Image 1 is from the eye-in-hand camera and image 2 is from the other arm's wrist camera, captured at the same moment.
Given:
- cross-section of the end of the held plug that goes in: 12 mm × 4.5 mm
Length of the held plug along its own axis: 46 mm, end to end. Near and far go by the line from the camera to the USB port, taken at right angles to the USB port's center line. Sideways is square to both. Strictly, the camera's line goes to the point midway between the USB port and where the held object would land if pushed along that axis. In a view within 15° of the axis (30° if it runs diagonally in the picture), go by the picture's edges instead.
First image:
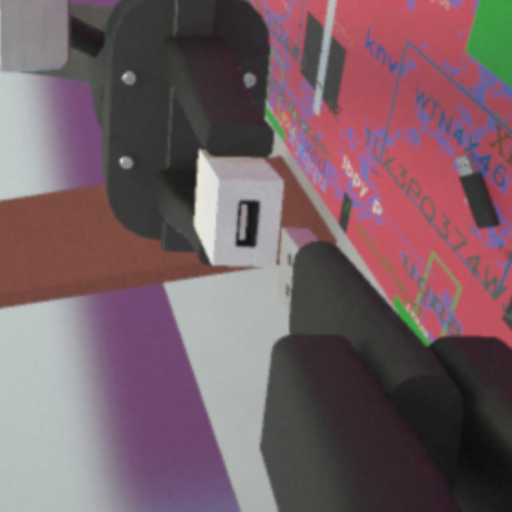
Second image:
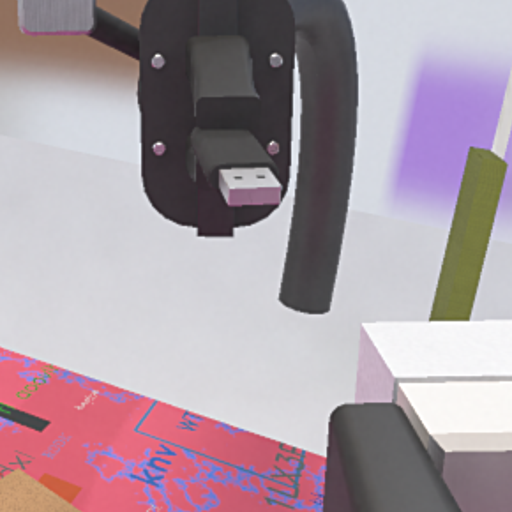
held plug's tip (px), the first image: [293, 261]
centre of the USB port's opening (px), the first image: [247, 223]
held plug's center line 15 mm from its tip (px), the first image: [322, 303]
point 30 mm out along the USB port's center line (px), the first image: [287, 285]
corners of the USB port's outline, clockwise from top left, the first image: [238, 200], [260, 200], [256, 247], [235, 246]
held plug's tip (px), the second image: [254, 195]
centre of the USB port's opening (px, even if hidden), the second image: [436, 369]
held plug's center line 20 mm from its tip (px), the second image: [236, 165]
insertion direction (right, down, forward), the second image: [0.00, 0.28, -0.96]
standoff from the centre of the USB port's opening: 54.2 mm
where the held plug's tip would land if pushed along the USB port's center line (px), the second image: [316, 320]
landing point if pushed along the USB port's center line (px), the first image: [218, 154]
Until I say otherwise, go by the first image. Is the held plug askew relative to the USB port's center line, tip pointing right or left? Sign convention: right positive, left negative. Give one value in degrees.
+3
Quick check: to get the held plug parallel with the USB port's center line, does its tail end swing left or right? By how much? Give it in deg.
3° right
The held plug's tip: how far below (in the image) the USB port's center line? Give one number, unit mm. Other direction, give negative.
-18.2
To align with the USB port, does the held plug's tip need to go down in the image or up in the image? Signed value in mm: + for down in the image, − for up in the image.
+18.2
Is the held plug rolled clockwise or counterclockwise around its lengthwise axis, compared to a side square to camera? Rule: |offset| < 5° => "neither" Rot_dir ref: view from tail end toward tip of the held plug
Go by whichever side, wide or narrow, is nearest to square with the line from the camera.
clockwise
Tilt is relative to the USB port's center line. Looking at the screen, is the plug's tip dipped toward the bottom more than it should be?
Yes
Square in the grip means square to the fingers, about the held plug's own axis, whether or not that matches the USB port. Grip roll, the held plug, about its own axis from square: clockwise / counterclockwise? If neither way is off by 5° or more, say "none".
none
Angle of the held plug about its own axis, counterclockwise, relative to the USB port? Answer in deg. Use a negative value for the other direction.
0
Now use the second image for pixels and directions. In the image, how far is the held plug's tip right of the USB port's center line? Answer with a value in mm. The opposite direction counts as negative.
-10.9
